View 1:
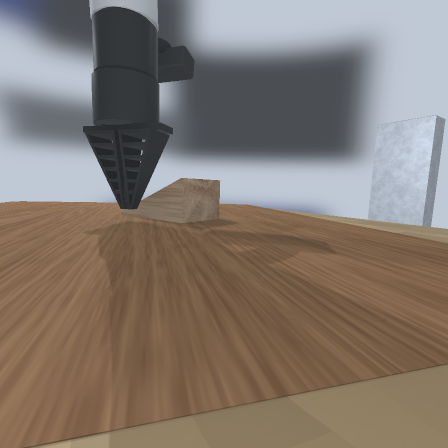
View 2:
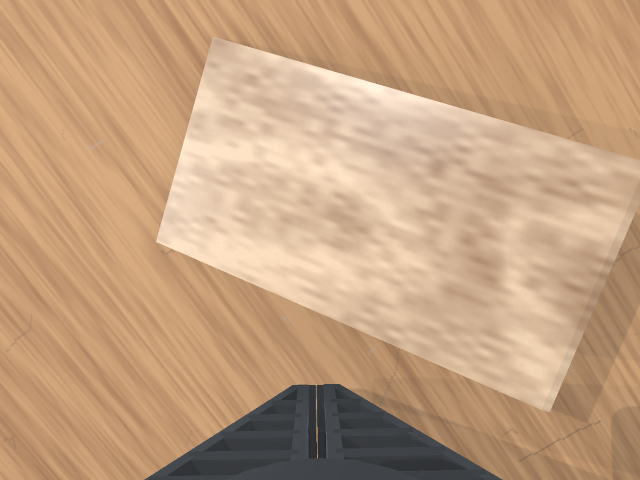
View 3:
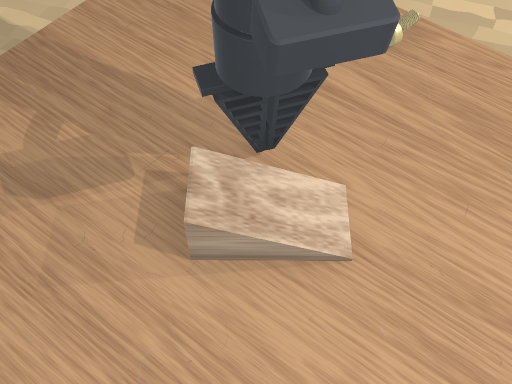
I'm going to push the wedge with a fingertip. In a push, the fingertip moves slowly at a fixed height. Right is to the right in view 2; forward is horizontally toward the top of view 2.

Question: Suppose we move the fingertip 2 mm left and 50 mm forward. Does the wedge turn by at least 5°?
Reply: Yes

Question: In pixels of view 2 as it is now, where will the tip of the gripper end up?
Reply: (308, 226)

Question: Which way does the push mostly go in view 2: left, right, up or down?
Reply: up

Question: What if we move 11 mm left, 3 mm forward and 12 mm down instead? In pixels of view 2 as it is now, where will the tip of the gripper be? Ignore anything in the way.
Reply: (280, 372)
